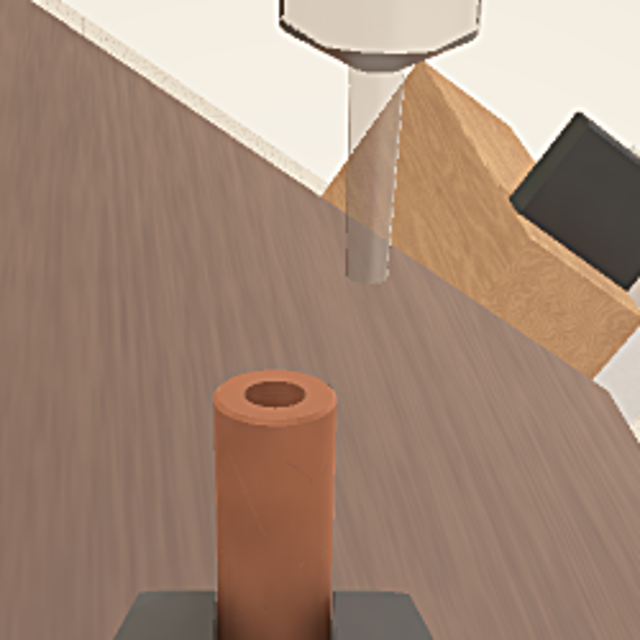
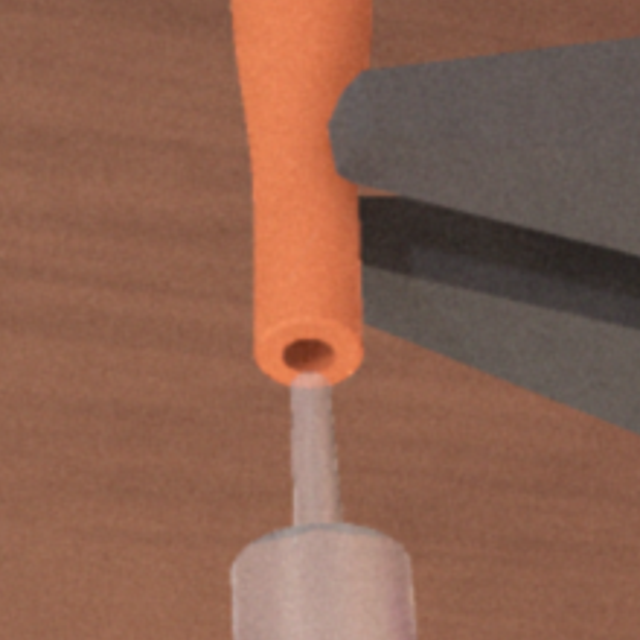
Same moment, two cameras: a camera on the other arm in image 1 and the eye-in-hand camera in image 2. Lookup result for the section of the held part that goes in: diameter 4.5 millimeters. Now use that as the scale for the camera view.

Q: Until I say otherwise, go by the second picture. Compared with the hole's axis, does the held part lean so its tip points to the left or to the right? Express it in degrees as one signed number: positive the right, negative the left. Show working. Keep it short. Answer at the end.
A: Tip at [310, 384]
20 mm back along its center line: [321, 566]
If it were straight, that would be at [313, 566]
The difference has a component of 7.5 px to the right
At about 11.3 px/mm, that's 7.5 / 11.3 = 0.7 mm
Its tail end leans asin(0.7 / 20) = 2° that way, so its tip points to the left
=> -2
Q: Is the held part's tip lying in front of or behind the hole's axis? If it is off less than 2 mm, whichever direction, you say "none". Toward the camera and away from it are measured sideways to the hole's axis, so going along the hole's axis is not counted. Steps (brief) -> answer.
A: The second picture: tip at [310, 384], hole at [309, 356]
The first picture: tip at [366, 275], hole at [275, 394]
Let g be the gap along the axis, d the offset away from the second picture's camera, and s the offset to the right in the second picture
s ≈ 0.1 mm
In the second picture it looks 2.6 mm out along the axis: 0.78 g + 0.63 d = 2.6
In the first picture it looks 7.9 mm across the axis (right is positive): -0.95 d + 0.33 s = 7.9
Solving: g = 10.0 mm, d = -8.3 mm
=> In front
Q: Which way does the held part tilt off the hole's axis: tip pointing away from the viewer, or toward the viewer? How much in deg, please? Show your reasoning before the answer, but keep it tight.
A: If it were straight, the held part would be seen about 52° from end-on
It's seen about 52° from end-on
Its tail end leans 52 - 52 = 0°
=> 0°
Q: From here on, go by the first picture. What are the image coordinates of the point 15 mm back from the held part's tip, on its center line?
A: [375, 98]
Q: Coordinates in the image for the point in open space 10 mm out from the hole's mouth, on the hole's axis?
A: [275, 286]
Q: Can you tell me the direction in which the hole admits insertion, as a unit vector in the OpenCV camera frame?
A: [-0.02, 0.82, 0.57]
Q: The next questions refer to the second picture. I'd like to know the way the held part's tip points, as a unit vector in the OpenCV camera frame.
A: [-0.07, -0.89, 0.45]
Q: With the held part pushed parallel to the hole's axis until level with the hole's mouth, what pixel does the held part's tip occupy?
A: [308, 300]
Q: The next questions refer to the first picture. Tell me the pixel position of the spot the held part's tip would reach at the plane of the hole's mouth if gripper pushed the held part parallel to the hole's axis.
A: [362, 382]
